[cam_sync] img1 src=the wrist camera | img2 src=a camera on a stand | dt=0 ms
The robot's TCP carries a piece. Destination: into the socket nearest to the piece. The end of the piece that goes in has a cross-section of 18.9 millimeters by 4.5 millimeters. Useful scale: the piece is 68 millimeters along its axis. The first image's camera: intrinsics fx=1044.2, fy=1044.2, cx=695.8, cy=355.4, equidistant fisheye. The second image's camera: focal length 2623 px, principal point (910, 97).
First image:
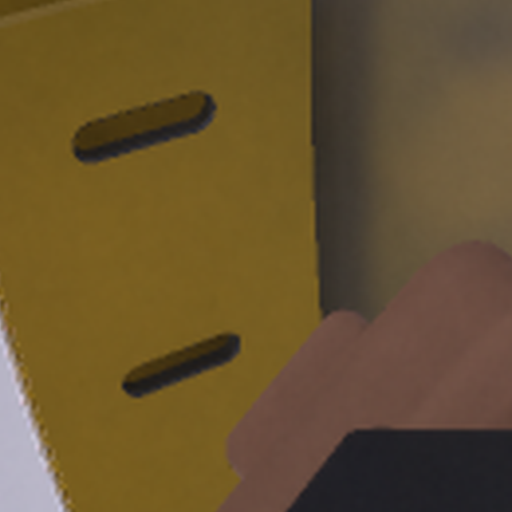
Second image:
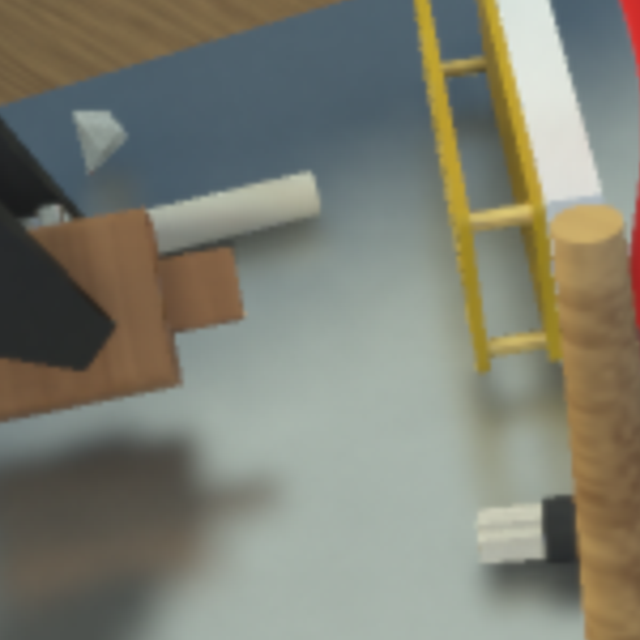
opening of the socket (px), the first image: (145, 127)
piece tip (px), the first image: (290, 384)
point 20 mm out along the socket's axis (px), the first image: (194, 198)
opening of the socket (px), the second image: (460, 259)
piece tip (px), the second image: (238, 282)
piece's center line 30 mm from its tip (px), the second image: (115, 307)
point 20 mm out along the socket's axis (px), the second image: (380, 271)
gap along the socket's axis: 54.8 mm
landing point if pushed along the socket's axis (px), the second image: (458, 248)
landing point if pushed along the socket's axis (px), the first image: (121, 133)
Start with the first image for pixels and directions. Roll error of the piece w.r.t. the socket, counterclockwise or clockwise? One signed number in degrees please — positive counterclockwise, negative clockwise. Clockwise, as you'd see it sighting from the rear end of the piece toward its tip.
38
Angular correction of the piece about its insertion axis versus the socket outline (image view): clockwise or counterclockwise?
clockwise
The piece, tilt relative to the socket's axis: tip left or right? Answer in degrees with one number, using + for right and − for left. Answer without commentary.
-2
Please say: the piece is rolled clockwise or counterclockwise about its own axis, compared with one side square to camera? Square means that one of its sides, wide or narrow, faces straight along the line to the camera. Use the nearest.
counterclockwise
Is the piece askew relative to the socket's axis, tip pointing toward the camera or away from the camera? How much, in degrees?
away, 2°
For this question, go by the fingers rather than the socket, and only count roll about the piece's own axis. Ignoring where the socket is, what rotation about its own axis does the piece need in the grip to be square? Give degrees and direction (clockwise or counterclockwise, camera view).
24° clockwise
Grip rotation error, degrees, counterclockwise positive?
+24°
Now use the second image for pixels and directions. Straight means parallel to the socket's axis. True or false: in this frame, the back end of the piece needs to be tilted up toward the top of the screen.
True
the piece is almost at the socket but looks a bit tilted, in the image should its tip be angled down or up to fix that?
its tip should be angled down.
